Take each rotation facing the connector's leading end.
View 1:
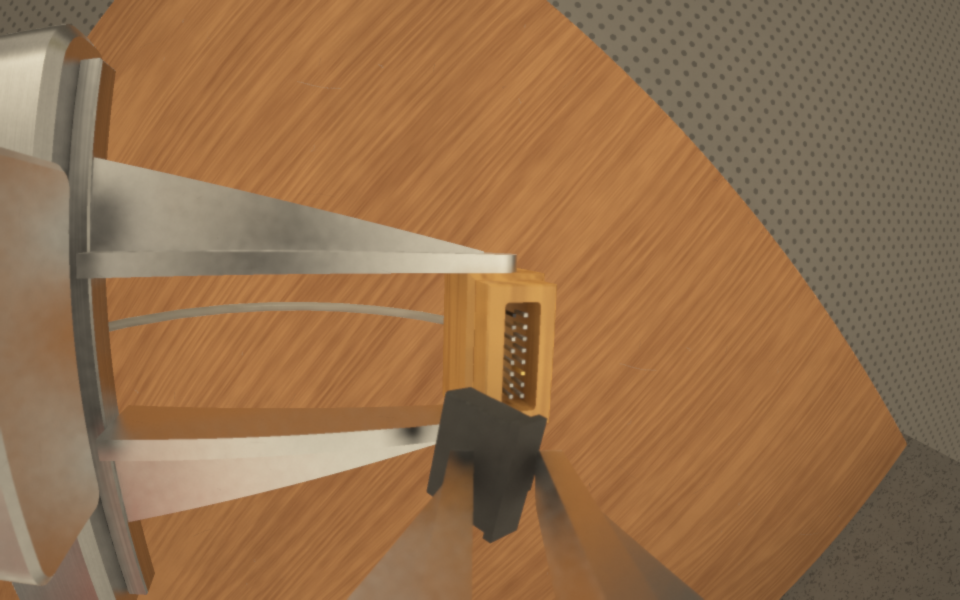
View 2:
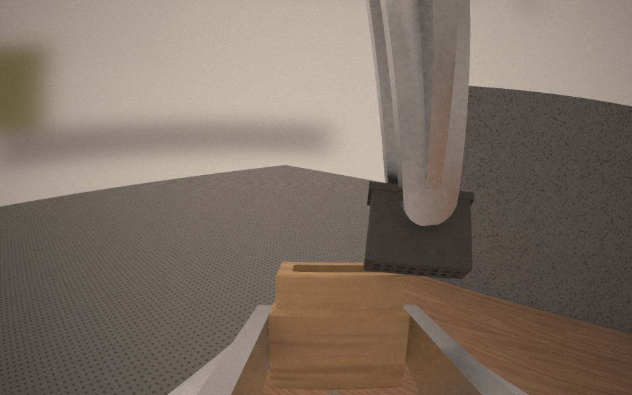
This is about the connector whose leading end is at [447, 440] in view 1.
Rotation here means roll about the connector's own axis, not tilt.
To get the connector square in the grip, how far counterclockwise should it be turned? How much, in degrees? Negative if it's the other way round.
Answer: -15
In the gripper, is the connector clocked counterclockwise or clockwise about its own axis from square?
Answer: Counterclockwise
